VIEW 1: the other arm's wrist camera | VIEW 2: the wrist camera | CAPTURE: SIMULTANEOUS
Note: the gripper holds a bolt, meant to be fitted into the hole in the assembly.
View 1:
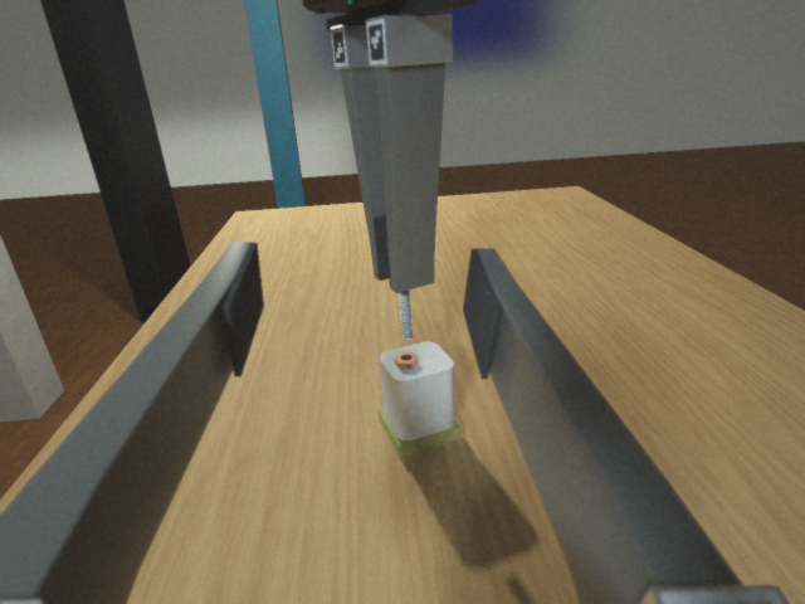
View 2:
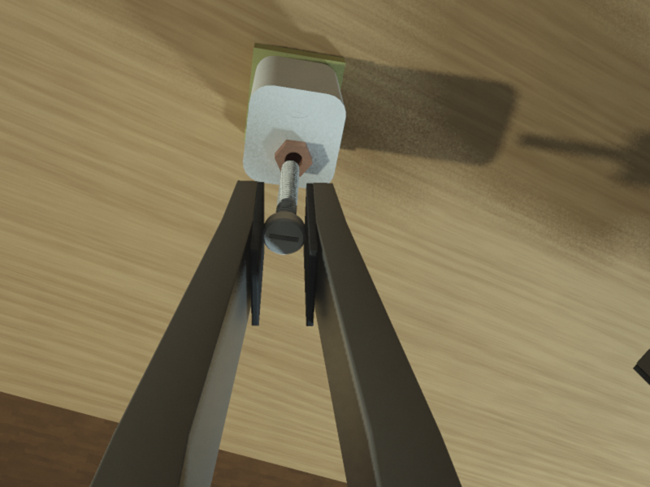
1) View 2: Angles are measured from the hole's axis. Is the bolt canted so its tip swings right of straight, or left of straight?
Right

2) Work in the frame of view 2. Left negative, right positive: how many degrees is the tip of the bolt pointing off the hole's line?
2.3°

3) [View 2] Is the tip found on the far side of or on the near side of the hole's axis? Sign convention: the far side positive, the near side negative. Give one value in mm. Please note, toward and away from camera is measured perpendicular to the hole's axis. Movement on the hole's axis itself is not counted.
-2.1

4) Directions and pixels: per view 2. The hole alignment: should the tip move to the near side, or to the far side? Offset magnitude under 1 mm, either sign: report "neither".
Far side

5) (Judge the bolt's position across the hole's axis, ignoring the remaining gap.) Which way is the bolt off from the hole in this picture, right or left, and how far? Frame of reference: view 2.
Left, 1.1 mm

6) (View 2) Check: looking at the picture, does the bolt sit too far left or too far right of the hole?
Too far left
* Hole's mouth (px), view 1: [406, 357]
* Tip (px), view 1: [407, 337]
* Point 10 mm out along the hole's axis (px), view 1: [405, 341]
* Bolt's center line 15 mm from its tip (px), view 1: [405, 312]
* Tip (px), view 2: [290, 168]
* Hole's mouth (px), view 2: [293, 160]
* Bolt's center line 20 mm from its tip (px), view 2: [287, 196]
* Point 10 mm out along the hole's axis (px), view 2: [293, 172]
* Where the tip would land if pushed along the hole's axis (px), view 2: [290, 154]
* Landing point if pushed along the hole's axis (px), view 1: [408, 355]

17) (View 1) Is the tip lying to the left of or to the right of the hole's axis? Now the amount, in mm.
1.4 mm right

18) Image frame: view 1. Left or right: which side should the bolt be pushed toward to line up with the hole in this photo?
left
